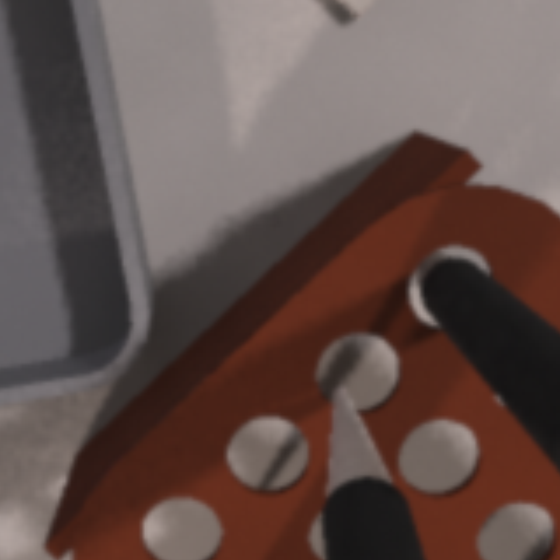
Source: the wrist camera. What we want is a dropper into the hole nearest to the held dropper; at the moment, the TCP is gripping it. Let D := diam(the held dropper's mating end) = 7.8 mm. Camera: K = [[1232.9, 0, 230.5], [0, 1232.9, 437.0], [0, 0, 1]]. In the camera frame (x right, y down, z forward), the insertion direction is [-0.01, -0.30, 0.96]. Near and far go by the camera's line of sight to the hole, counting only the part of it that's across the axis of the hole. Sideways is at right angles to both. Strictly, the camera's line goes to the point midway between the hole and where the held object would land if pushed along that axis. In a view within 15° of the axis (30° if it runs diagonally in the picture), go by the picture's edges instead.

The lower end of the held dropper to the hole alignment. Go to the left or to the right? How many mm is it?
Right, 3.2 mm

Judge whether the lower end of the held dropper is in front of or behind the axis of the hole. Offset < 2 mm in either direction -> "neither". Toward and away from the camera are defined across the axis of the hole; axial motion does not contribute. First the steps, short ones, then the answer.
Tip at [340, 392], hole at [358, 374]
Gap along the axis ≈ 0.2 mm
Pushed straight in, it lands at [340, 392]
Its miss has a component of 8.8 px away from the viewer
Scale that way ≈ 7.19 px/mm
Offset = 8.8 / 7.19 = 1.2 mm
Answer: neither

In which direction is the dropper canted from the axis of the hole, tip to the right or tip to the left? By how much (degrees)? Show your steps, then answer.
Tip at [340, 392]
50 mm back along its center line: [368, 530]
If it were straight, that would be at [391, 529]
The difference has a component of 21.6 px to the left
At about 10.55 px/mm, that's 21.6 / 10.55 = 2.0 mm
Its tail end leans asin(2.0 / 50) = 2° that way, so its tip points to the right
Answer: Right, 2°
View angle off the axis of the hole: 16°
